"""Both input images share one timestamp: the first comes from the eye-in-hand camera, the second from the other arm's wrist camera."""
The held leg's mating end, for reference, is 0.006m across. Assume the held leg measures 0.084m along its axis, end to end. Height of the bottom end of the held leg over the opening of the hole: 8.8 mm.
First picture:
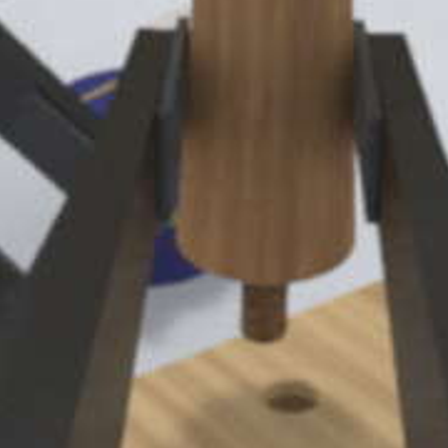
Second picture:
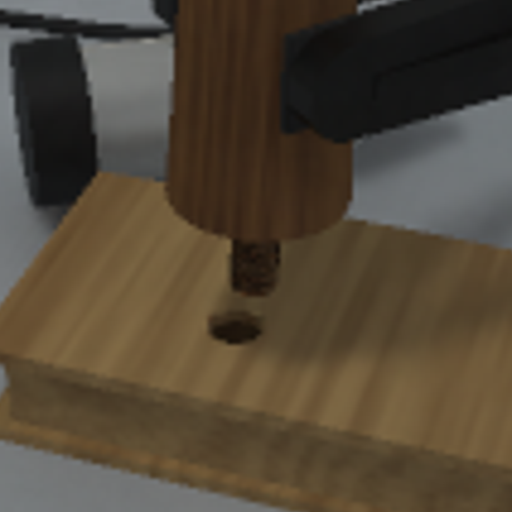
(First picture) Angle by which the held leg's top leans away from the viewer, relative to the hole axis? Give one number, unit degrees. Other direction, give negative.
-2.7
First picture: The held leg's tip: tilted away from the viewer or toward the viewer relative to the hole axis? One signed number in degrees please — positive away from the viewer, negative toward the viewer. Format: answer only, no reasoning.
2.7
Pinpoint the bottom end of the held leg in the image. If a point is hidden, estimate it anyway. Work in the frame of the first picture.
(263, 331)
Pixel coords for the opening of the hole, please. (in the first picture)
(291, 394)
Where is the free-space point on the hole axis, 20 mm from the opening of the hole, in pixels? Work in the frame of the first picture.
(294, 249)
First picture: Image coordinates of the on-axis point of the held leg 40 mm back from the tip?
(271, 30)
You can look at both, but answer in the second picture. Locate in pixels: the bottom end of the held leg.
(253, 283)
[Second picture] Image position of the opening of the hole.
(235, 324)
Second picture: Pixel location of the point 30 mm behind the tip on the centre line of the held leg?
(264, 65)
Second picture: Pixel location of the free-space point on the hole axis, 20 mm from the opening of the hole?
(236, 194)
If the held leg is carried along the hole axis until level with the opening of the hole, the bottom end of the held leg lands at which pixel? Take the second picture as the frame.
(252, 339)
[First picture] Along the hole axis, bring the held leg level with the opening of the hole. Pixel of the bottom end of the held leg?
(262, 395)
